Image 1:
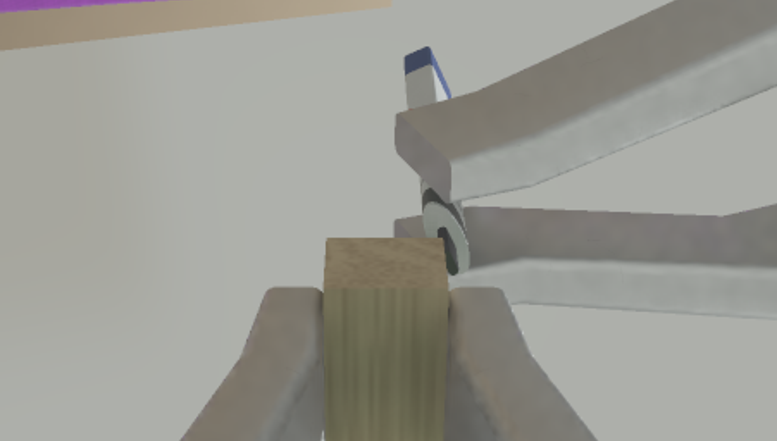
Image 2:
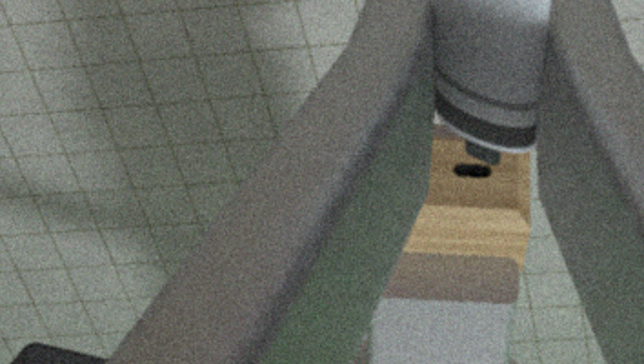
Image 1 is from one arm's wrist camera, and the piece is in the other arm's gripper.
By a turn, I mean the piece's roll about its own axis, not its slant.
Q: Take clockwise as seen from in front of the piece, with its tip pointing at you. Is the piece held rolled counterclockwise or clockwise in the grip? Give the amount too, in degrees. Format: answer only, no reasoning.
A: counterclockwise, 24.9 deg

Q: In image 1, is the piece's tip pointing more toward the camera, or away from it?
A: toward

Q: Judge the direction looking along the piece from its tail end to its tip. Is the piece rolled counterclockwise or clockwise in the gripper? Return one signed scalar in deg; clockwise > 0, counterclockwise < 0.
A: +24.9
